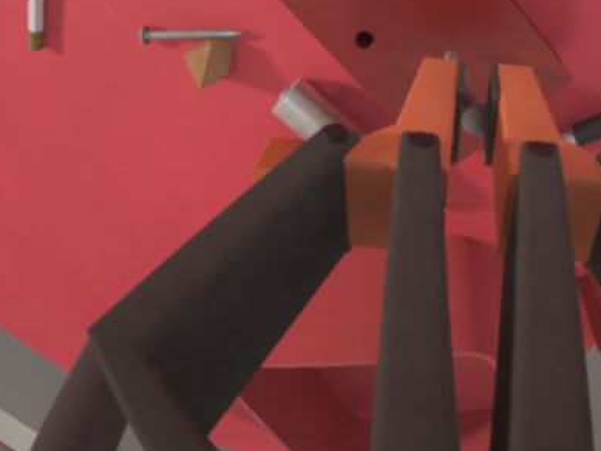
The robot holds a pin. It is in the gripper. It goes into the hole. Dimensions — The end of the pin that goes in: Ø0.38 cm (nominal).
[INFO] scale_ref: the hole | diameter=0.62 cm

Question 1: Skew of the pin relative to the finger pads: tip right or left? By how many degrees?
12° left
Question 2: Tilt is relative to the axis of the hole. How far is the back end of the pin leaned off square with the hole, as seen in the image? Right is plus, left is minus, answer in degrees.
8°
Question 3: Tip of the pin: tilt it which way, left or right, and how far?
8° to the right
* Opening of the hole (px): [364, 40]
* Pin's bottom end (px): [447, 50]
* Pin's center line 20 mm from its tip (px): [458, 74]
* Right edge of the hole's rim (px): [373, 42]
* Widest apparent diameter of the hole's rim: 18 px
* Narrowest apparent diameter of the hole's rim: 17 px
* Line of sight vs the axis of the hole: 21°
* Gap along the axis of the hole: 4.6 mm
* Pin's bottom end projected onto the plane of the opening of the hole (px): [447, 45]
